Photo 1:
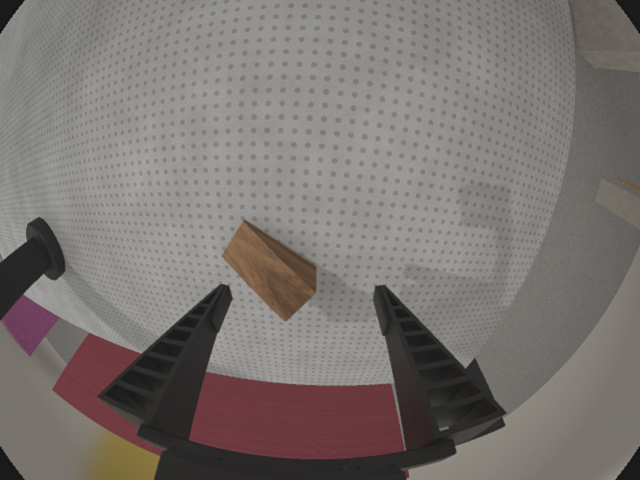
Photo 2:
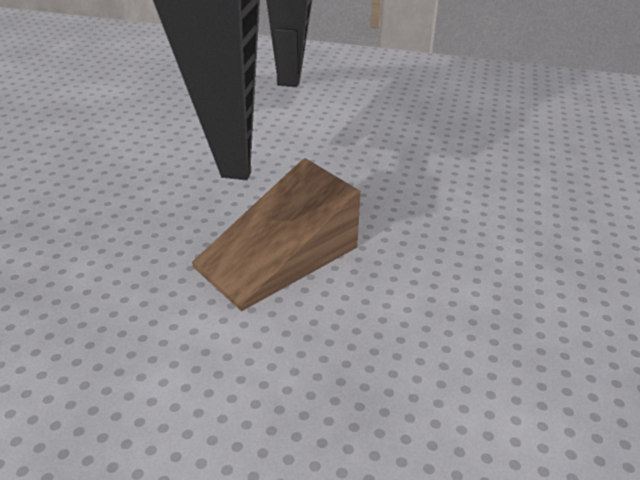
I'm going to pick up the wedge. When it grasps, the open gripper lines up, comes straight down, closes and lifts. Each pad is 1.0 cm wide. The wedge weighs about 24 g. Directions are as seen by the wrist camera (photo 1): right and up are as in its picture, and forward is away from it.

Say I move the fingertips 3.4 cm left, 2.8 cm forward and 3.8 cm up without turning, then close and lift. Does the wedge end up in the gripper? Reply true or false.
false

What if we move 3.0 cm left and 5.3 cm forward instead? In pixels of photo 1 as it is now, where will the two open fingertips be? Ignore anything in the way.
[220, 276] and [319, 278]

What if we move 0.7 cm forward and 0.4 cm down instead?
[235, 296] and [370, 296]
